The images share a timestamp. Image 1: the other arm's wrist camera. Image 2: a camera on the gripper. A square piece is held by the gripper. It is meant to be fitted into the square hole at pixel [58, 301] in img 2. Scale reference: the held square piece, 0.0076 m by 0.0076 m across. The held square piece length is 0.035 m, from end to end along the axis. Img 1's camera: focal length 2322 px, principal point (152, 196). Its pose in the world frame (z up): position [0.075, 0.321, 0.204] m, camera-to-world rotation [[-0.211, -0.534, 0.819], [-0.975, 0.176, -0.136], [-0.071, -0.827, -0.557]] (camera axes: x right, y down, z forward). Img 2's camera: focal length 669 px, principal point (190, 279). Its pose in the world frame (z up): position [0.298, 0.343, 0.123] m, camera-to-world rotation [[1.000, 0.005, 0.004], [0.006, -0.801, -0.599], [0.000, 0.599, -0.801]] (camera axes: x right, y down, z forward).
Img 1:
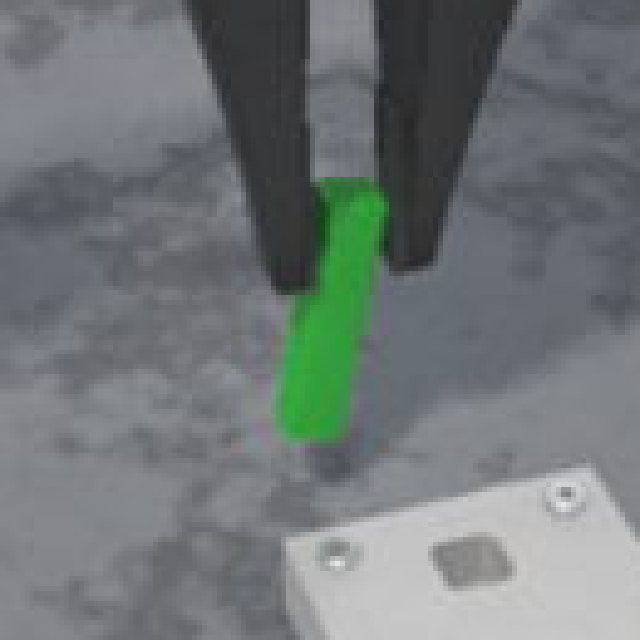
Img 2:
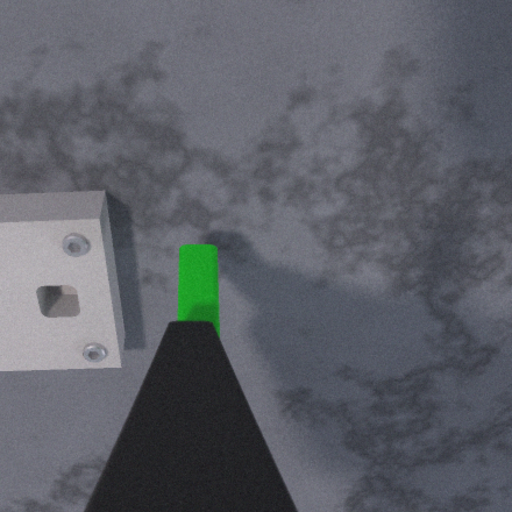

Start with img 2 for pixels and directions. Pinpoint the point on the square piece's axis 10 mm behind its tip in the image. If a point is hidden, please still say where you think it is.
(198, 295)
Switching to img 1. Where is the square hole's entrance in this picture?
(472, 561)
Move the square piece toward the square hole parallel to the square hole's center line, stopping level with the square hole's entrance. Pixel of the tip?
(307, 428)
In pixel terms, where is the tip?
(307, 422)
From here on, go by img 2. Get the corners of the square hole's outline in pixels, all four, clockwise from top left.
(34, 286), (75, 284), (81, 316), (42, 317)
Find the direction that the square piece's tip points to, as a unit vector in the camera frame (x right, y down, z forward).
[0.01, -0.74, 0.67]
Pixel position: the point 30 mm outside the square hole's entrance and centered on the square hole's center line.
(31, 407)
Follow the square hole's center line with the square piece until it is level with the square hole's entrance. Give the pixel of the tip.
(198, 255)
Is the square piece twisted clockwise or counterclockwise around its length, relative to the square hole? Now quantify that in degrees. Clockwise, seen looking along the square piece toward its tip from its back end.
3 degrees clockwise
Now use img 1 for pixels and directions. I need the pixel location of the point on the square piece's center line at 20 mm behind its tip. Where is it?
(332, 295)
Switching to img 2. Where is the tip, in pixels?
(198, 257)
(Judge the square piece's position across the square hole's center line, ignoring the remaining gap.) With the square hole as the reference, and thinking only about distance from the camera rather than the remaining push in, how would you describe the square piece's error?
Closer to the camera than the target
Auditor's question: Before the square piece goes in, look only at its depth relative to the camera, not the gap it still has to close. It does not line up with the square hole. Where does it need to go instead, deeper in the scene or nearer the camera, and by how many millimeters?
Deeper in the scene, 17 mm
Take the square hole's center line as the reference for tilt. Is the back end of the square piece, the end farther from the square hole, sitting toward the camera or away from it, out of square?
Away from it
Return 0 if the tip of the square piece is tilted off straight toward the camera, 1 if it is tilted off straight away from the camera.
0
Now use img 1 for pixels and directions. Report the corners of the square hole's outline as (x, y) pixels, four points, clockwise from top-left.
(425, 546), (492, 530), (520, 577), (451, 594)
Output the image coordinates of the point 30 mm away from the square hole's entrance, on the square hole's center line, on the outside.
(473, 363)
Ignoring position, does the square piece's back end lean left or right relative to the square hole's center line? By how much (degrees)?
11 degrees right
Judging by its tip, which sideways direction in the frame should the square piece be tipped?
Right
